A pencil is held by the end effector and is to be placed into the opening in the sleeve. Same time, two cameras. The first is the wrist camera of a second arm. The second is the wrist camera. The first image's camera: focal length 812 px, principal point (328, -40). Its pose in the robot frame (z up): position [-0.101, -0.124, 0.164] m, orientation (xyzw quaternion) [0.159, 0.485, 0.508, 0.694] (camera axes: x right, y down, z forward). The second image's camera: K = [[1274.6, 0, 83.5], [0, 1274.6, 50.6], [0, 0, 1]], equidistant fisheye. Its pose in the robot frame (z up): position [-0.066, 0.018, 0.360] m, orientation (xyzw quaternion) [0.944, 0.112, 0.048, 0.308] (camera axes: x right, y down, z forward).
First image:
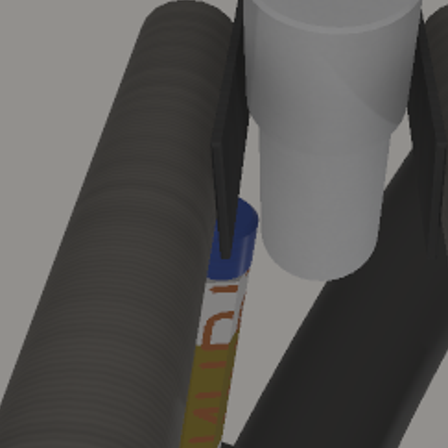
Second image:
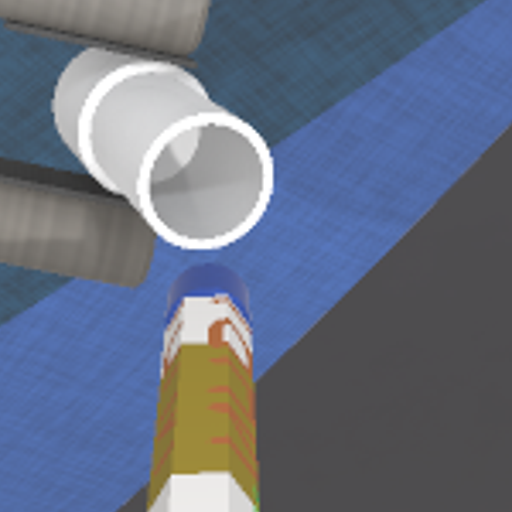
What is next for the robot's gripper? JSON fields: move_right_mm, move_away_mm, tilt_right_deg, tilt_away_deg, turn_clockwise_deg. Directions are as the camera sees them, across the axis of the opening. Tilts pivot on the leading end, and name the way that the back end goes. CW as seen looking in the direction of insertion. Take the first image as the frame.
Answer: {"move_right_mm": 13.5, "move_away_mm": -4.0, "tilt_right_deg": 8, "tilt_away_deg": 16, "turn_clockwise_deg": 0}
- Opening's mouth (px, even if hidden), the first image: (319, 226)
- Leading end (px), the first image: (226, 211)
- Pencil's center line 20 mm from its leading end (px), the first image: (211, 315)
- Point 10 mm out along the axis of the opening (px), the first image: (317, 266)
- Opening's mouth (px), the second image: (206, 182)
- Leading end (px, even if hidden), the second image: (208, 297)
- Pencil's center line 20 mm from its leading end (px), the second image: (206, 372)
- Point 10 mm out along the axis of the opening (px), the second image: (233, 205)
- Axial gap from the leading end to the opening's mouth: 0.002 m
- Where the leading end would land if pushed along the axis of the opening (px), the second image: (204, 293)
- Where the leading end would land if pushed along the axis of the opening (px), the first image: (226, 205)

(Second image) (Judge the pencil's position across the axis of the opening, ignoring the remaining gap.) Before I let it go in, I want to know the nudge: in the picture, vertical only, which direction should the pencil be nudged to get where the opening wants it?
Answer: Up

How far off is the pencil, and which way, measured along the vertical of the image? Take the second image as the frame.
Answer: 14 mm toward the bottom
